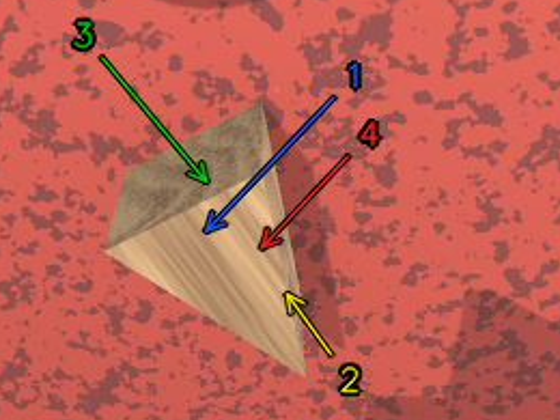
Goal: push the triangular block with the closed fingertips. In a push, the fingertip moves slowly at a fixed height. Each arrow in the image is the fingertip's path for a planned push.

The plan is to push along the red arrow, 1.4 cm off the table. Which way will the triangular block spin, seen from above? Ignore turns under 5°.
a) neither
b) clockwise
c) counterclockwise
b
